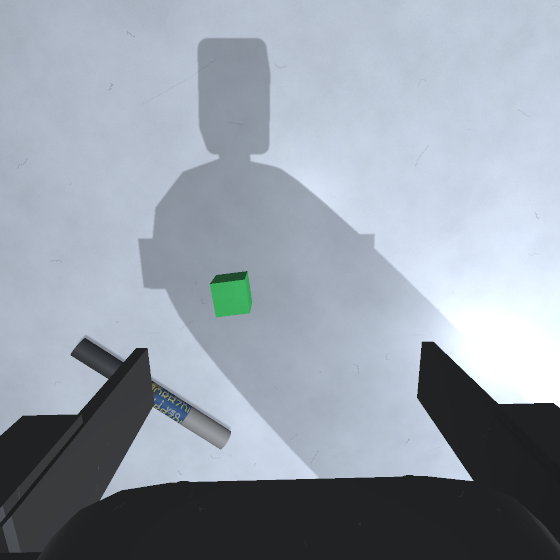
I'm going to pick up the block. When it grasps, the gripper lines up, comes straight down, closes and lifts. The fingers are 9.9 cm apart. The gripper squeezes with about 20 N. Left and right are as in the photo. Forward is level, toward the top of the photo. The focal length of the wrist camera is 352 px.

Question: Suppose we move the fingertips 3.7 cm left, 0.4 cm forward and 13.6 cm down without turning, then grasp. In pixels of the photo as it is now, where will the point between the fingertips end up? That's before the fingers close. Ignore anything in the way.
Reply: (231, 275)

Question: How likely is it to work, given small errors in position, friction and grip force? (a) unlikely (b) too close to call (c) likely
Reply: c

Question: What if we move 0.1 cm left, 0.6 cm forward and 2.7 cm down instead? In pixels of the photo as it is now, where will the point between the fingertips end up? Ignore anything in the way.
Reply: (280, 328)

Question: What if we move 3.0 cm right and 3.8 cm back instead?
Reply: (360, 458)

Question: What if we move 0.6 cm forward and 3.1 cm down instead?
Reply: (283, 325)

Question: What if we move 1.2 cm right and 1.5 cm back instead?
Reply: (315, 407)
